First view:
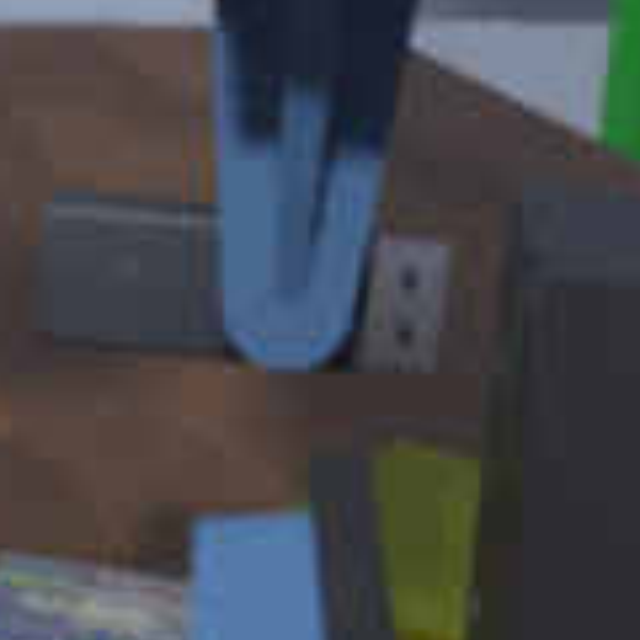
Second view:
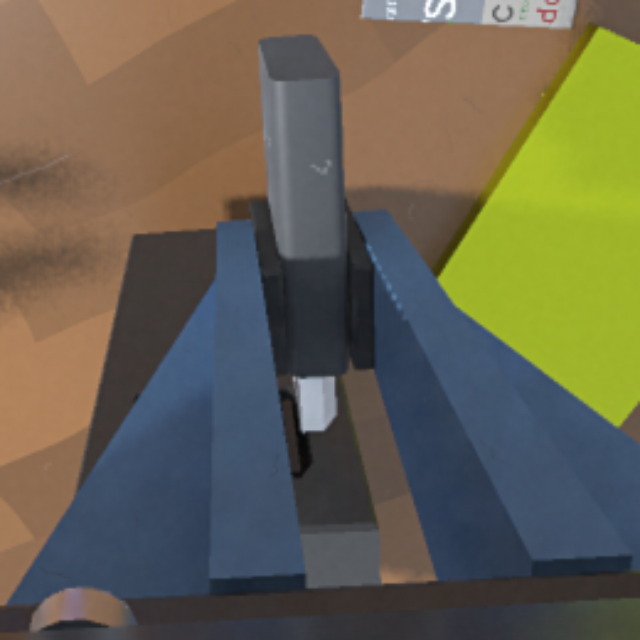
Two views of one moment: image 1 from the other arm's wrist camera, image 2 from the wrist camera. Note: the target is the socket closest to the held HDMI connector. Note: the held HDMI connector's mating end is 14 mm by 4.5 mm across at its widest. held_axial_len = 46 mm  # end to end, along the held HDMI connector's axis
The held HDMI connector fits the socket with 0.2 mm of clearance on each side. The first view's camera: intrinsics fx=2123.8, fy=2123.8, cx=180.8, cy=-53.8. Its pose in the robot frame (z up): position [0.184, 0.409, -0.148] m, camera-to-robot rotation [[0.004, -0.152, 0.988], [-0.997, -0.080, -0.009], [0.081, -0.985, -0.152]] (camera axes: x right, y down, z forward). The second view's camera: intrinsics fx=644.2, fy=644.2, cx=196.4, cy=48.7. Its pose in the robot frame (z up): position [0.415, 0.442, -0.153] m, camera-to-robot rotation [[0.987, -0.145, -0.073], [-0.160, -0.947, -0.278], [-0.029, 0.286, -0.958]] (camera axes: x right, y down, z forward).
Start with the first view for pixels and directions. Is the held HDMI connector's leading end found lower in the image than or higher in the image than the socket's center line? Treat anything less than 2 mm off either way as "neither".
neither

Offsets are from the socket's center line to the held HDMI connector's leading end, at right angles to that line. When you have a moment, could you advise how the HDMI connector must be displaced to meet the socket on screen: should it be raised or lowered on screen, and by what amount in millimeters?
Lowered, 0.9 mm

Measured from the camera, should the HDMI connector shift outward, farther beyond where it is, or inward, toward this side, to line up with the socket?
Inward

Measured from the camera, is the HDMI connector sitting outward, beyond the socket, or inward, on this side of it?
Outward

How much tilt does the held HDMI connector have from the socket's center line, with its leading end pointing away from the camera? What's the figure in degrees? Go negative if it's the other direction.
-1

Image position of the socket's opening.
(506, 318)

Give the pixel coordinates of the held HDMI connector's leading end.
(443, 304)

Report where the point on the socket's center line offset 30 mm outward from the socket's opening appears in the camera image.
(239, 292)

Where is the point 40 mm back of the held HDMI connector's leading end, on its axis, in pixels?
(95, 269)

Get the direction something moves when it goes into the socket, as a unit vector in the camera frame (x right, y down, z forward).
[0.99, 0.09, -0.05]

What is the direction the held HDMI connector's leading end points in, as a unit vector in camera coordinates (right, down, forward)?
[0.99, 0.09, -0.06]

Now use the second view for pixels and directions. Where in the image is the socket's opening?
(290, 429)

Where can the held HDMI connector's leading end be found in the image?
(311, 386)

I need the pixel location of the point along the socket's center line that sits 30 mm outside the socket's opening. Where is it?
(275, 235)

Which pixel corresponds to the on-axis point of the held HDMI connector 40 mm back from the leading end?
(297, 103)

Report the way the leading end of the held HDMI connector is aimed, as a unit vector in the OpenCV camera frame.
[0.09, 0.96, 0.28]

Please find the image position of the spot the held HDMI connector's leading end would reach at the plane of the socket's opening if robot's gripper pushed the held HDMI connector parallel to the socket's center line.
(314, 427)

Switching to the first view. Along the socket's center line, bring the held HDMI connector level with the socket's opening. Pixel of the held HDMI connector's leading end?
(503, 310)

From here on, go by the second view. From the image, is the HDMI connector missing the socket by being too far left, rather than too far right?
No
